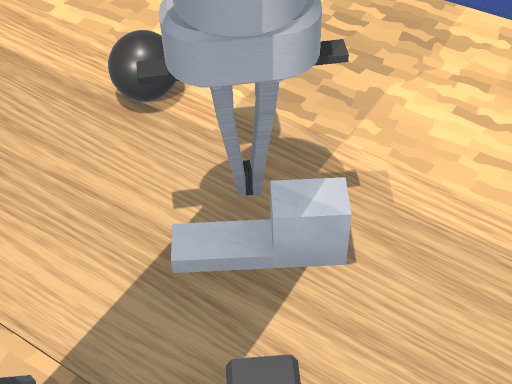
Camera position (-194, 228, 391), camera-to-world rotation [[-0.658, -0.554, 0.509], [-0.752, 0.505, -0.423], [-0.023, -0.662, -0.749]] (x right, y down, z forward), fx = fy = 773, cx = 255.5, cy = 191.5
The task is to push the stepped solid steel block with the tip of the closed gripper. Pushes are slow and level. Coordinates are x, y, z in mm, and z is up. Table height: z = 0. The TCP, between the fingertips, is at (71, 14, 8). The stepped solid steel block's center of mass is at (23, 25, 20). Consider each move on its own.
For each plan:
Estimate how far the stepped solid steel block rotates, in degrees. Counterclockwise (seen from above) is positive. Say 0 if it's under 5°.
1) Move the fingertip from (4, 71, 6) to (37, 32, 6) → -28
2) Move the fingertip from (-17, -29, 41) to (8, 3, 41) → 0
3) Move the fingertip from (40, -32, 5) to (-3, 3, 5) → -26
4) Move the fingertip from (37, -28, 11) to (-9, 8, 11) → -33
